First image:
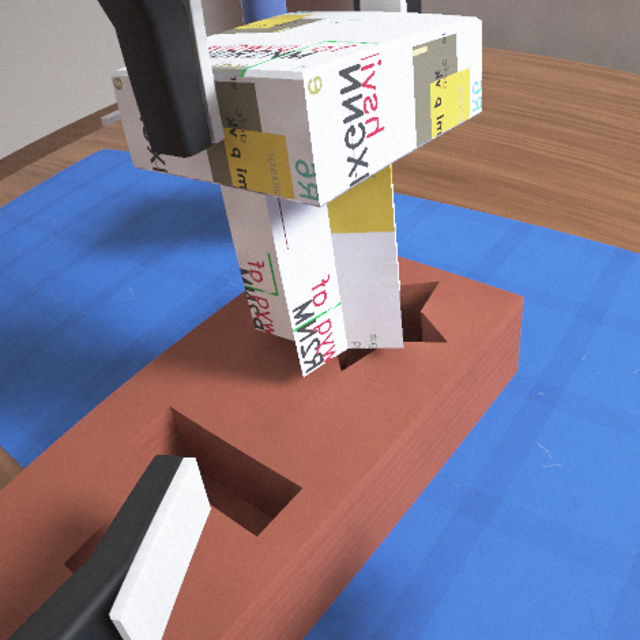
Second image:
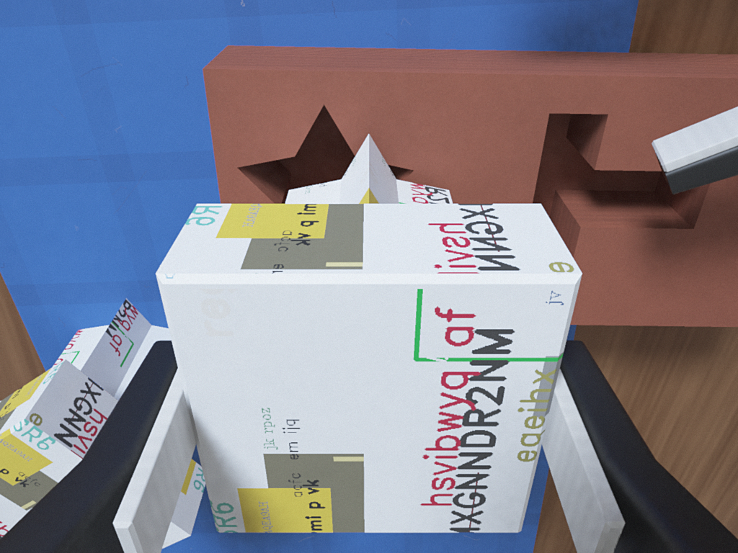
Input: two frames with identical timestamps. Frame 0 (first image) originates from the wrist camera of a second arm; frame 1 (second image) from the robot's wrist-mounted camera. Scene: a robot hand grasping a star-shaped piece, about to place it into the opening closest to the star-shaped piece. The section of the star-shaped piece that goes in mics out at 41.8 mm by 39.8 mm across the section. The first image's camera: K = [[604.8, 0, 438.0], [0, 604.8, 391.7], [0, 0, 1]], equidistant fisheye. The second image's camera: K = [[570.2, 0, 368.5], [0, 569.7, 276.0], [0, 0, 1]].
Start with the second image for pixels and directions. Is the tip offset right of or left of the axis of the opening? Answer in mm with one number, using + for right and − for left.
11.8

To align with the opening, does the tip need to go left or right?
Left

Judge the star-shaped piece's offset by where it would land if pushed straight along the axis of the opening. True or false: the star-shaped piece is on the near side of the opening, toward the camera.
False

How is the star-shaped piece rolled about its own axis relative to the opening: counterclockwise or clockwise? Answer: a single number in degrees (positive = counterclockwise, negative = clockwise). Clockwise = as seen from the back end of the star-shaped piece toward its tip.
1

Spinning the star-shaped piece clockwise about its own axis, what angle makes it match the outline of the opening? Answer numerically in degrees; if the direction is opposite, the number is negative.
1
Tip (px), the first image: (335, 321)
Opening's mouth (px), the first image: (372, 313)
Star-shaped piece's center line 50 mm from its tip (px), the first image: (308, 144)
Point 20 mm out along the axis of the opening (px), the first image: (365, 252)
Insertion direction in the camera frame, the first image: [0.02, 0.72, 0.70]
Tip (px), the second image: (368, 213)
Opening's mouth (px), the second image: (326, 195)
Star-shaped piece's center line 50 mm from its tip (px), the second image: (368, 327)
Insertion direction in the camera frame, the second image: [0.00, -0.54, 0.84]
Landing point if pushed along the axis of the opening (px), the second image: (368, 207)
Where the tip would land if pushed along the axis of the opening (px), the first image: (336, 332)

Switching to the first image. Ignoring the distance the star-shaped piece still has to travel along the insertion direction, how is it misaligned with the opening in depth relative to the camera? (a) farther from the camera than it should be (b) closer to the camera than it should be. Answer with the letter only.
b
